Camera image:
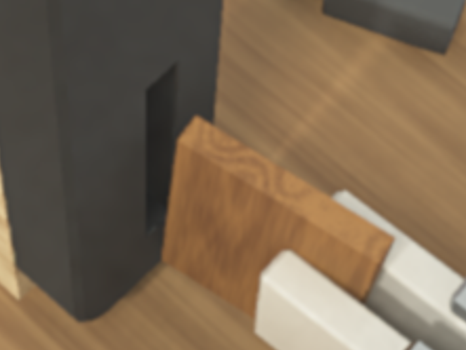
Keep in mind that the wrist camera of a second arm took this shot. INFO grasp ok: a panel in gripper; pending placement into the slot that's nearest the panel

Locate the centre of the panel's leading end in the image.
(177, 193)
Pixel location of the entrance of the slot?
(160, 156)
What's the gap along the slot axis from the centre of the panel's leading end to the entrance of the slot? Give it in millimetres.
3.7 mm
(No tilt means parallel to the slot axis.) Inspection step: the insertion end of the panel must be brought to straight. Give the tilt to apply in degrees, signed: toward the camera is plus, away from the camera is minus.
-7°
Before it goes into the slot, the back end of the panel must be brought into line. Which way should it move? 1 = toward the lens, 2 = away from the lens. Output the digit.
1
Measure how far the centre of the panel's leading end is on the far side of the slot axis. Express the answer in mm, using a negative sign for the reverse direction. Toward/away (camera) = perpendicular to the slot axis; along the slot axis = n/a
7.4
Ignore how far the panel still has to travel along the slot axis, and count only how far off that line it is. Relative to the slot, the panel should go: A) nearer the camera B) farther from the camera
A
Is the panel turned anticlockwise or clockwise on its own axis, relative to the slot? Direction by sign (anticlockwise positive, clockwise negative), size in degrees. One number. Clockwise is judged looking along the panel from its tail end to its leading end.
1
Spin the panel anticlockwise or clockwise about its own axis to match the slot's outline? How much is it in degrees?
clockwise, 1°
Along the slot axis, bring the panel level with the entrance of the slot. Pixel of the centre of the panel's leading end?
(160, 179)
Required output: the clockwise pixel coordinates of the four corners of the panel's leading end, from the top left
(195, 115), (176, 238), (161, 259), (177, 139)
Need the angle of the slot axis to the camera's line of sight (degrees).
71°
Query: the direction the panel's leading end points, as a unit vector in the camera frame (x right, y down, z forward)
[-0.83, -0.52, 0.21]
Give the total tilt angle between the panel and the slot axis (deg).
10°
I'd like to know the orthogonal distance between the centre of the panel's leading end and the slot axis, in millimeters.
7.9 mm
